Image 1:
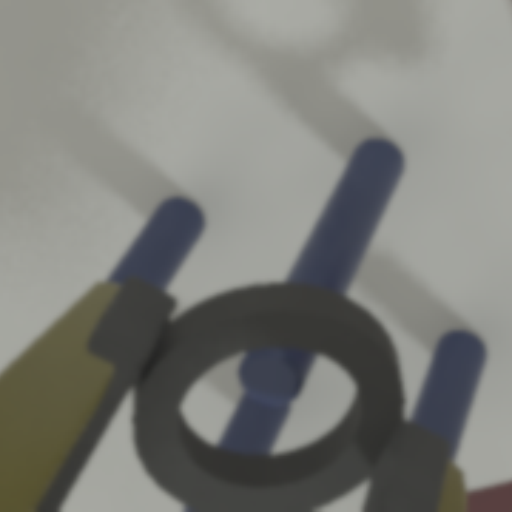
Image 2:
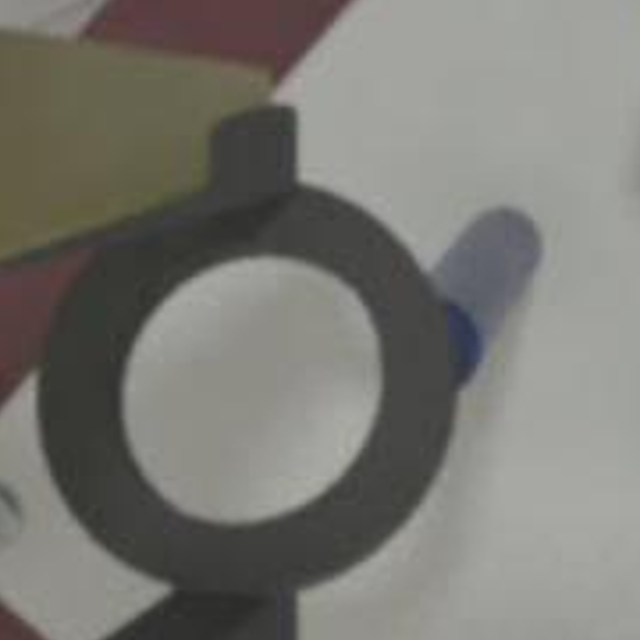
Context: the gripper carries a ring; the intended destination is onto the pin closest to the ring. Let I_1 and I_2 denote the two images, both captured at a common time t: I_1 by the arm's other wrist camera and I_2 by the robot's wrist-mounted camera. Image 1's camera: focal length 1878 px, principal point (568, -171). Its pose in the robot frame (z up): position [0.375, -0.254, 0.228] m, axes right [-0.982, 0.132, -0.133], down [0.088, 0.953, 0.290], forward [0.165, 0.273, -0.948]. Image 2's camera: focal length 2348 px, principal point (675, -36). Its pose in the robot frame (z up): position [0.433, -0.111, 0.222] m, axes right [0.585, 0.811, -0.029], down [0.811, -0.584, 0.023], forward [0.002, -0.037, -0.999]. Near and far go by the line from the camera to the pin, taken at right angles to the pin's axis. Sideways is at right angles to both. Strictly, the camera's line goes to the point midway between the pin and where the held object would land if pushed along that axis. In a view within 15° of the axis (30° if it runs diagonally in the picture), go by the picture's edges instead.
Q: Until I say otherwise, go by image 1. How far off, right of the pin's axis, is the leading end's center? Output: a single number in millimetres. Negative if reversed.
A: 0.2
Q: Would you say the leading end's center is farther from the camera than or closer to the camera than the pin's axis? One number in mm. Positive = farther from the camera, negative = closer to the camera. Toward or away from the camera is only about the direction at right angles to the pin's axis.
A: -9.3
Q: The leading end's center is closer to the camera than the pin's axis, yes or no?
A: Yes
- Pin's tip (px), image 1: (269, 380)
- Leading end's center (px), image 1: (268, 386)
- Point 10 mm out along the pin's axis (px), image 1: (241, 436)
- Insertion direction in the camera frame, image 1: [0.13, -0.29, 0.95]
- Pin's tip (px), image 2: (428, 350)
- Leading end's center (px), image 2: (257, 391)
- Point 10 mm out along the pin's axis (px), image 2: (408, 378)
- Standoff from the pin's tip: 13.2 mm
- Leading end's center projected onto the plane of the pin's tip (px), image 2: (296, 352)
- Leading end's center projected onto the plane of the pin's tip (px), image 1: (304, 315)
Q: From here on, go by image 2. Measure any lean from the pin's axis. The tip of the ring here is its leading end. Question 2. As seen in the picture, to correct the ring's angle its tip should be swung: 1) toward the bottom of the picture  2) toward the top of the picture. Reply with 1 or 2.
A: 2
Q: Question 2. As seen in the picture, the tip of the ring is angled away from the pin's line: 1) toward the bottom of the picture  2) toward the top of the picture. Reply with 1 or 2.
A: 1
